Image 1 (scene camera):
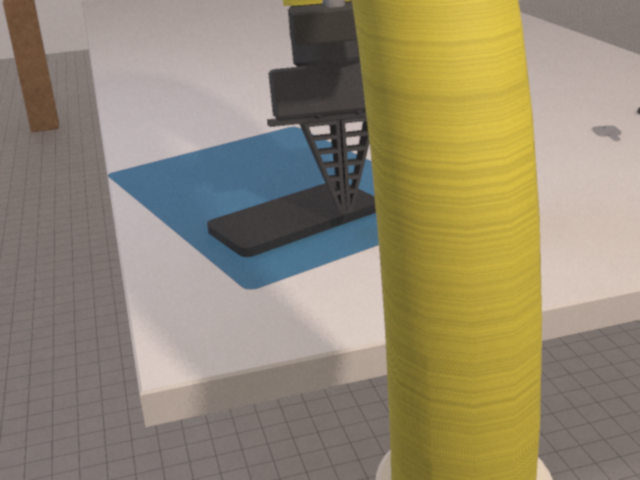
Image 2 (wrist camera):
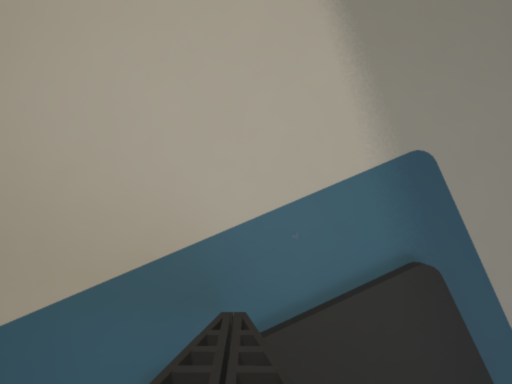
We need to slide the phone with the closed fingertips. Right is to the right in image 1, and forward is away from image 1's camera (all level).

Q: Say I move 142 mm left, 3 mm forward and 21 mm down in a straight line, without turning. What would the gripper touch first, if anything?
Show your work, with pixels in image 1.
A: Path of the gripper's tip: [345, 211] to [186, 238]
Height above the table: 19 mm to -2 mm
After 58 mm, a finger hits the phone at [279, 221].
Answer: The phone
